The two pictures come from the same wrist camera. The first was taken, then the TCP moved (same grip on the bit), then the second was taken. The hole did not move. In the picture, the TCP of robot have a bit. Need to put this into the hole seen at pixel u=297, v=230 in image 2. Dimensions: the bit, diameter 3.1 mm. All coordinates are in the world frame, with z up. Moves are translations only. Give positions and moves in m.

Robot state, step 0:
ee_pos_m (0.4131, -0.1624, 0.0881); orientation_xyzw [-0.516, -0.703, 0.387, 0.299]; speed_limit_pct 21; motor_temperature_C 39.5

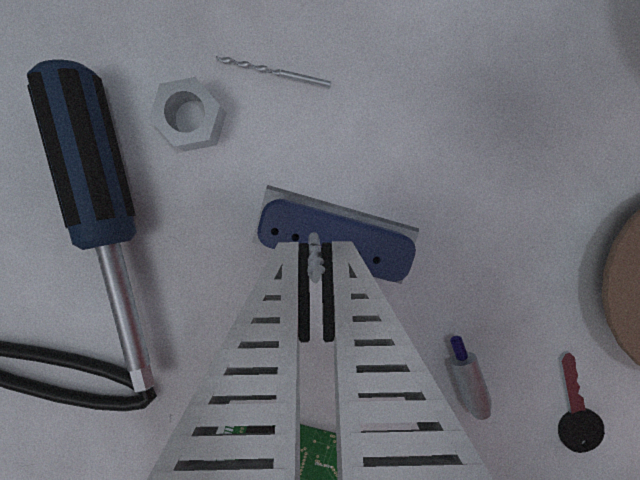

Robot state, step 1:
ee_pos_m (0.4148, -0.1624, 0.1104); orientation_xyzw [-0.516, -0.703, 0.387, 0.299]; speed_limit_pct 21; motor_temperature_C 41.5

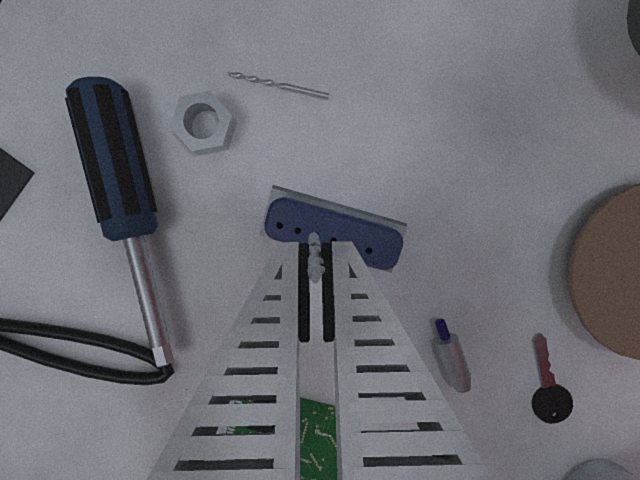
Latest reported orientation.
[-0.516, -0.703, 0.387, 0.299]

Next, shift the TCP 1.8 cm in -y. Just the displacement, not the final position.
(0.0000, -0.0180, 0.0000)
